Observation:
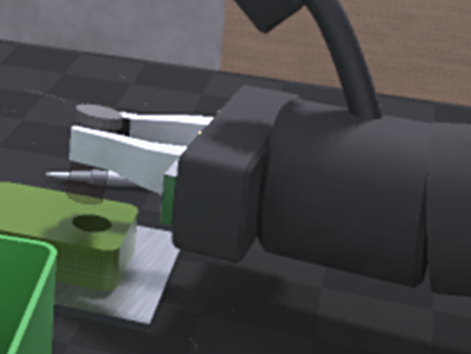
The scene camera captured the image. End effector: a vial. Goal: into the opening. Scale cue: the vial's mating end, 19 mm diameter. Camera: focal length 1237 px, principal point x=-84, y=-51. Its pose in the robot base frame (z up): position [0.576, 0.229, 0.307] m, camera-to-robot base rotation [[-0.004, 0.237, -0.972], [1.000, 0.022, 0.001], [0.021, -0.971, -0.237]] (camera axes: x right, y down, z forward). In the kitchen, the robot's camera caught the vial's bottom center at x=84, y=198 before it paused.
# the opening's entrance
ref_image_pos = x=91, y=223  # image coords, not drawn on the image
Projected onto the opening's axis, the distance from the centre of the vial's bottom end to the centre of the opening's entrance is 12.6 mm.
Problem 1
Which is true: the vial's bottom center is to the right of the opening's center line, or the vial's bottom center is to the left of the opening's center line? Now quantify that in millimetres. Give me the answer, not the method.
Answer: 5 mm left
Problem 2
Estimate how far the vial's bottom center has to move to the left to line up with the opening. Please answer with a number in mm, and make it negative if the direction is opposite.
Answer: -5
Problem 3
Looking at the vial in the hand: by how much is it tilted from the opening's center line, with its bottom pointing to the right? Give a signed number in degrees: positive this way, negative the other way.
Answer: -6
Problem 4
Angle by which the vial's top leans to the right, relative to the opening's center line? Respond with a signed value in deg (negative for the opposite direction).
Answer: 6
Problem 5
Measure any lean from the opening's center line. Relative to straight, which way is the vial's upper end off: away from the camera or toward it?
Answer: Its upper end is off away from the camera.
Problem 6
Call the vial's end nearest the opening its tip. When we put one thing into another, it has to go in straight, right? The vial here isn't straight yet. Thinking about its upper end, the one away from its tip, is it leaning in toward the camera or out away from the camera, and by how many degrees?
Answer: Out away from the camera, 7 degrees.
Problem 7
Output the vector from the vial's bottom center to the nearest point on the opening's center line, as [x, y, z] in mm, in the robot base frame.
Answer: [1.5, 4.4, 0.0]
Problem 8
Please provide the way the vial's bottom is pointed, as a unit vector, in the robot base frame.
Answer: [0.10, -0.13, -0.99]
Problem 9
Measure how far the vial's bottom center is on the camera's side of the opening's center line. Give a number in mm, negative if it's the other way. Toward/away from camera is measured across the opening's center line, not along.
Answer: -1
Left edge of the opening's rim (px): x=71, y=221
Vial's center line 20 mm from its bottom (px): x=90, y=160
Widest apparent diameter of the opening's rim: 40 px
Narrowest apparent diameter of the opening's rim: 18 px
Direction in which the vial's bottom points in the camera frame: [-0.15, 0.98, 0.14]
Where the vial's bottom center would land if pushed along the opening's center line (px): x=82, y=221
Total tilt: 9°
